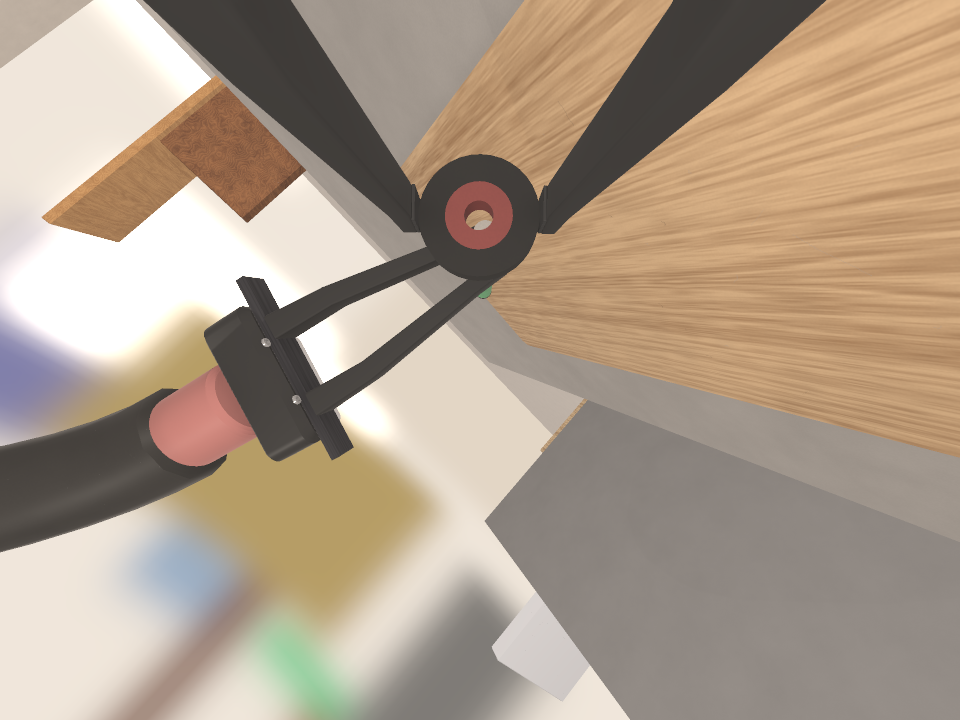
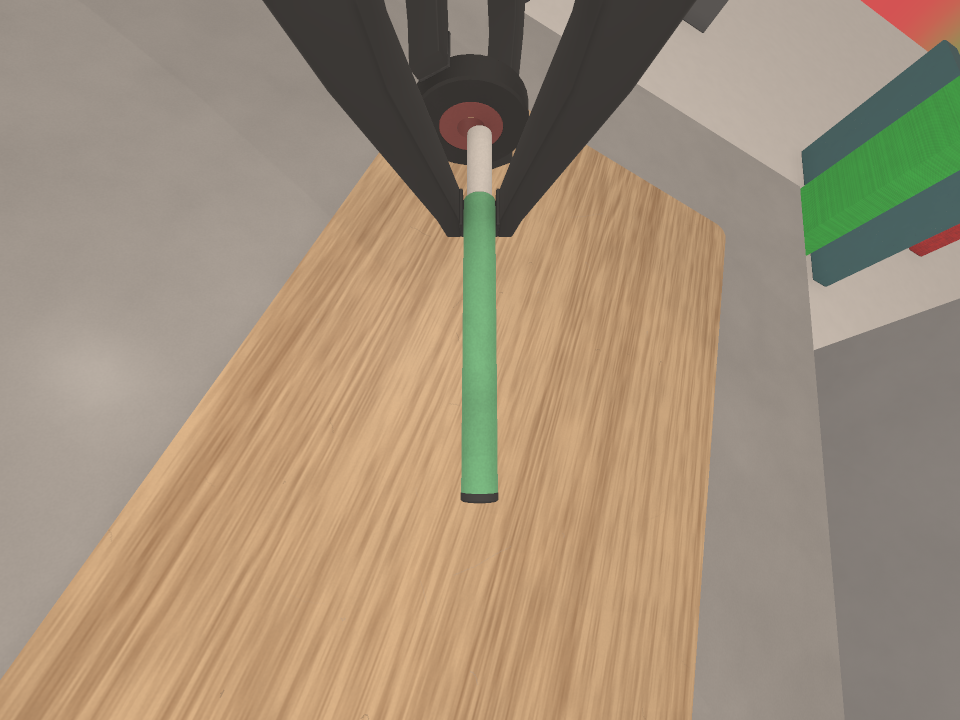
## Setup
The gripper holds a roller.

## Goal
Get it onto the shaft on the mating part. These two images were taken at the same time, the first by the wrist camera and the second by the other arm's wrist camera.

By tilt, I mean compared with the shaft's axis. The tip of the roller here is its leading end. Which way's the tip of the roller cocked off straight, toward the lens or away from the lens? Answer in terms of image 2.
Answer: Away
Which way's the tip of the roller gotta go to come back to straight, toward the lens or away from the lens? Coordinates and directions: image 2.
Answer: Toward
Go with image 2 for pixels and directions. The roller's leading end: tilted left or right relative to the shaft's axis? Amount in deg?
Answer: Right, 1 degree
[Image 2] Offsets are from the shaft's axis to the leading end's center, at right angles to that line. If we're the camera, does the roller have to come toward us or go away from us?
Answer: away from us
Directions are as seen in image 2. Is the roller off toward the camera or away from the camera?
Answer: toward the camera
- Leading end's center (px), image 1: [479, 223]
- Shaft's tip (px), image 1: [485, 232]
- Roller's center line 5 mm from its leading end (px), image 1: [479, 219]
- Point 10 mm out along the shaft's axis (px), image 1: [485, 223]
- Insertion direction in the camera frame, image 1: [0.00, -0.01, 1.00]
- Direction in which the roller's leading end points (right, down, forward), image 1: [0.03, -0.01, 1.00]
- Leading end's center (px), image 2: [471, 128]
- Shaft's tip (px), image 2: [479, 134]
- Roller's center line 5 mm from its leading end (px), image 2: [470, 116]
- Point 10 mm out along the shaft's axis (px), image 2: [479, 113]
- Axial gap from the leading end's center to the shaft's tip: 2.4 mm
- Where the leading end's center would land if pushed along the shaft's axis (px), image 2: [471, 133]
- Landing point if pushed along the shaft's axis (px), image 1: [479, 225]
